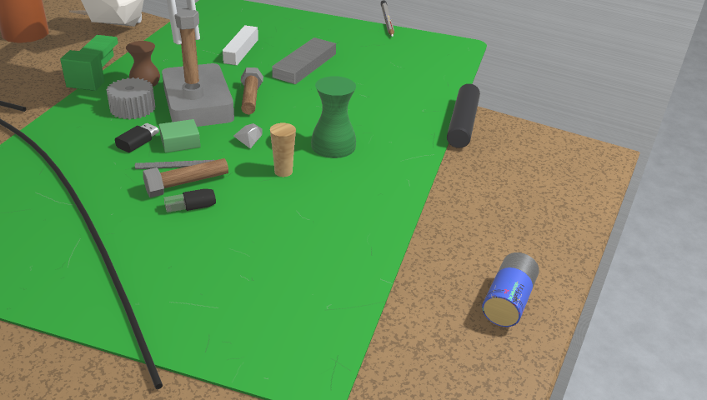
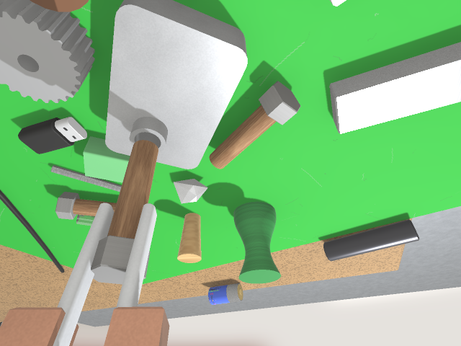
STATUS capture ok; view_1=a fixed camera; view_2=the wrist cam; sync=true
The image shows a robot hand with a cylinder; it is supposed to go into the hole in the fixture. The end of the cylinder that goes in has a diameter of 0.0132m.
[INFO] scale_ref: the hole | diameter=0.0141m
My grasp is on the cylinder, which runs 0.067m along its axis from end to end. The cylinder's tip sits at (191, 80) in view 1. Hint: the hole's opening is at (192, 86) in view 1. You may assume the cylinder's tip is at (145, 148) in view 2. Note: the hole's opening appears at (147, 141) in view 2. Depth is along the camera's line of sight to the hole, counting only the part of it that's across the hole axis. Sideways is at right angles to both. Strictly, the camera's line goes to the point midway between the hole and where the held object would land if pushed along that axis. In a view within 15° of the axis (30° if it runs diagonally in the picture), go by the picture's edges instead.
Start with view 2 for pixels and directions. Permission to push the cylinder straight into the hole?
Yes. It's lined up and straight, so guide it straight in.
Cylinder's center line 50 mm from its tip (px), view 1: (187, 30)
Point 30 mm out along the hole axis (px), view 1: (189, 56)
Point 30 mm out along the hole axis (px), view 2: (136, 186)
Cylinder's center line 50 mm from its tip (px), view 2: (124, 235)
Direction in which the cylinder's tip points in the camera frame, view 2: [-0.02, -0.78, 0.63]
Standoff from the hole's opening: 0.55 cm
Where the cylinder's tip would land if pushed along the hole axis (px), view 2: (147, 141)
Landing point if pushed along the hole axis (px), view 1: (192, 86)
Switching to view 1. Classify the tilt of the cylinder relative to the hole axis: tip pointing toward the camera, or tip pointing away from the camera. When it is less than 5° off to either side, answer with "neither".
neither
